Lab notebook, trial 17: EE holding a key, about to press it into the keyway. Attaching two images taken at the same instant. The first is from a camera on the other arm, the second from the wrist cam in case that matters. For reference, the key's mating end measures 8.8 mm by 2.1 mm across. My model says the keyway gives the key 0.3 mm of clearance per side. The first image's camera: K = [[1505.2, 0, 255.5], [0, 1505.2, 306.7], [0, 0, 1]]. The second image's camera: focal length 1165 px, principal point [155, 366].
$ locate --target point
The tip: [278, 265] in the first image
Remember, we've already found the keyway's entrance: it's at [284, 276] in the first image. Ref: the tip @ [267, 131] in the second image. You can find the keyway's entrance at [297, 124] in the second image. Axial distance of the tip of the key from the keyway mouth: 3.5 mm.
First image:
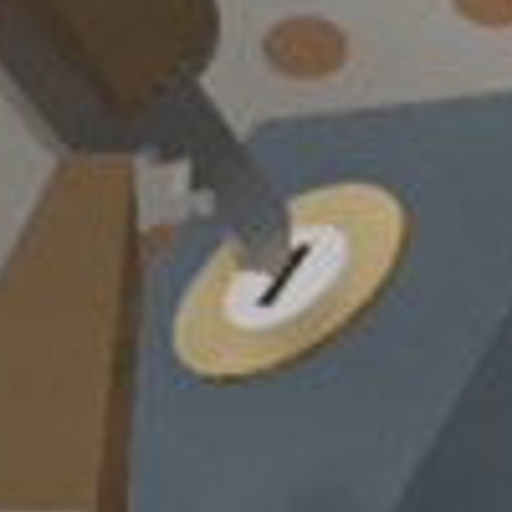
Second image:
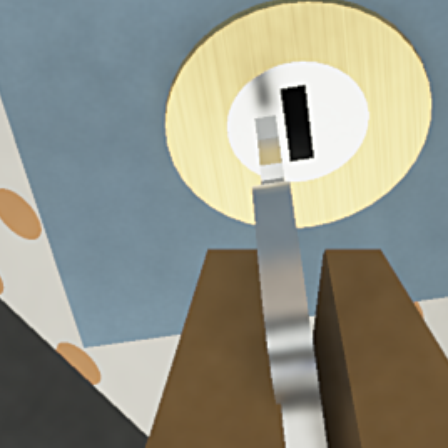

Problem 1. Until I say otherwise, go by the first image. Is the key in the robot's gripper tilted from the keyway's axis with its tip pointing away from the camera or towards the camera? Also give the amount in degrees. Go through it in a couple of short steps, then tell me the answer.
Tip at [278, 265]
20 mm back along its center line: [169, 117]
If it were straight, that would be at [169, 117]
The difference has a component of 0.0 px away from the camera
At about 4.09 px/mm, that's 0.0 / 4.09 = 0.0 mm
Its back end leans asin(0.0 / 20) = 0° that way
Answer: 0 deg
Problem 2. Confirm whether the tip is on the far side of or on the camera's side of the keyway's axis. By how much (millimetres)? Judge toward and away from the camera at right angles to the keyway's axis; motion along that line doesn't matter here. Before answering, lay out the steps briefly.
The first image: tip at [278, 265], keyway at [284, 276]
The second image: tip at [267, 131], keyway at [297, 124]
Let g be the gap along the axis, d the offset away from the first image's camera, and s the offset to the right in the first image
s ≈ 0.1 mm
In the first image it looks 1.2 mm out along the axis: 0.87 g + 0.5 d = 1.2
In the second image it looks -3.1 mm across the axis (right is positive): 0.81 d - 0.59 s = -3.1
Solving: g = 3.5 mm, d = -3.8 mm
Answer: Camera's side, 3.8 mm
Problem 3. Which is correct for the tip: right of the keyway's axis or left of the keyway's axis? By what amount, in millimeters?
Right, 0.1 mm
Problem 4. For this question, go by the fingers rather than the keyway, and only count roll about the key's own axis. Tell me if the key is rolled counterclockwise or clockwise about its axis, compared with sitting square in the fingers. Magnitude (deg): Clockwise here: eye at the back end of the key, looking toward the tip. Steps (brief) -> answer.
Across its tip, its midline runs from [271, 275] to [284, 256]
Square in the fingers, that would run from [270, 275] to [286, 256]
So it's rolled about 11° counterclockwise
Answer: Counterclockwise, 11 deg
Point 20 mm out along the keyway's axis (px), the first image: [179, 133]
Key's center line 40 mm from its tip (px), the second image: [302, 420]
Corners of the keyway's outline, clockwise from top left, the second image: [279, 88], [306, 83], [314, 158], [289, 162]
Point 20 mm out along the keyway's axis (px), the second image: [316, 244]
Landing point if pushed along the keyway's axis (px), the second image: [265, 112]
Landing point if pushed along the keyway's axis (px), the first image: [296, 290]
